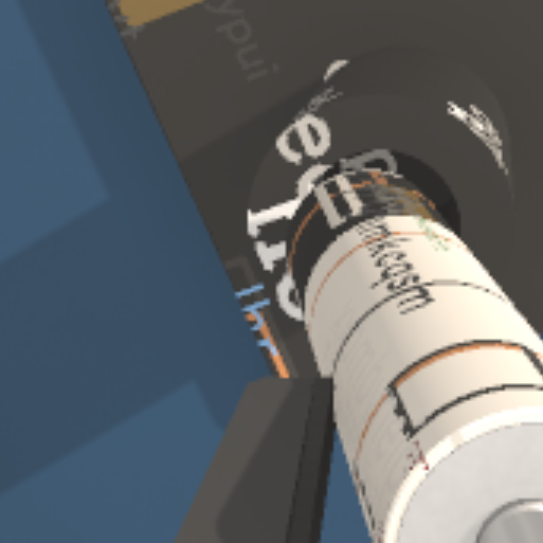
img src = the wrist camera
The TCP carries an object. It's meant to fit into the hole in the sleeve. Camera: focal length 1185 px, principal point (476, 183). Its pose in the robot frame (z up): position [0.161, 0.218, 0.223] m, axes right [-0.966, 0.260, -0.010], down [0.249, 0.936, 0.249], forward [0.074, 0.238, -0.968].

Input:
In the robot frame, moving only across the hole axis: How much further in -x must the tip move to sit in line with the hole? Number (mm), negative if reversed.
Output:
1
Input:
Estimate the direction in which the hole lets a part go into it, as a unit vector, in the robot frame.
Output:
[0.00, 0.00, -1.00]
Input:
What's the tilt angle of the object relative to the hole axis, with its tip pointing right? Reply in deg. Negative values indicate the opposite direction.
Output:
-14.2
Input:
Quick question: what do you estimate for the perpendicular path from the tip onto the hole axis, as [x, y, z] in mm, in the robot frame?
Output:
[-1.3, 0.4, 0.0]
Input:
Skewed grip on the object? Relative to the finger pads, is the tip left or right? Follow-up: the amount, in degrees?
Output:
14.8 degrees left
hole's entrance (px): (381, 227)
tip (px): (364, 244)
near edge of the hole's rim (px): (405, 153)
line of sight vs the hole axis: 17.3 degrees
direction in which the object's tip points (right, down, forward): [-0.25, -0.25, 0.94]
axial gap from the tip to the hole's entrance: 7 mm
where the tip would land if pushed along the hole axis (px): (370, 226)
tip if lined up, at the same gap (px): (376, 244)
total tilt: 14.8 degrees
